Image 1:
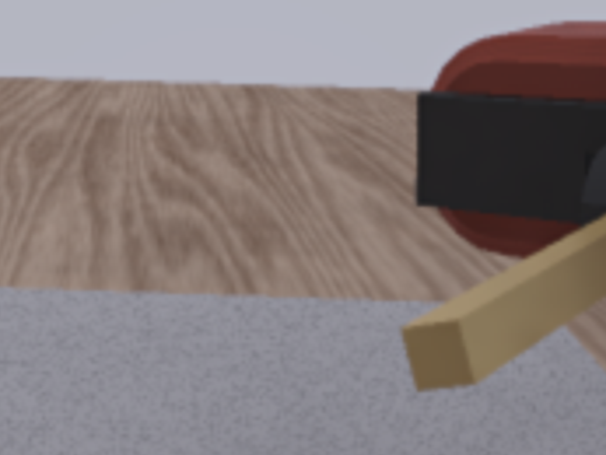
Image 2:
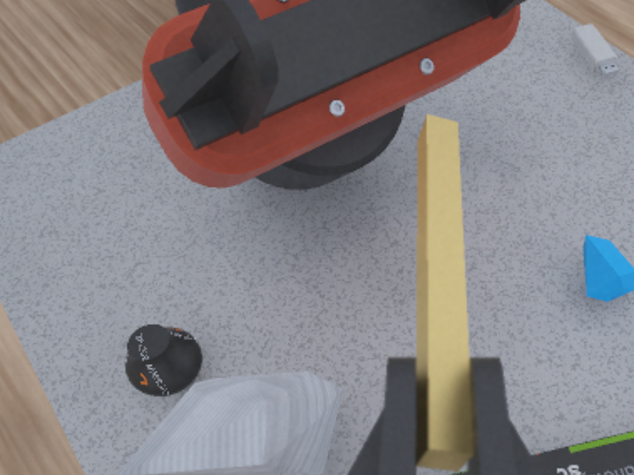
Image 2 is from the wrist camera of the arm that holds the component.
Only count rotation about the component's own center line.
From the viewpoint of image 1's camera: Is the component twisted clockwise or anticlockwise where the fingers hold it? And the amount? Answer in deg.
17 degrees anticlockwise
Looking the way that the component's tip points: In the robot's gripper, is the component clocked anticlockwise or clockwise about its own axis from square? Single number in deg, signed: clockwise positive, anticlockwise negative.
17
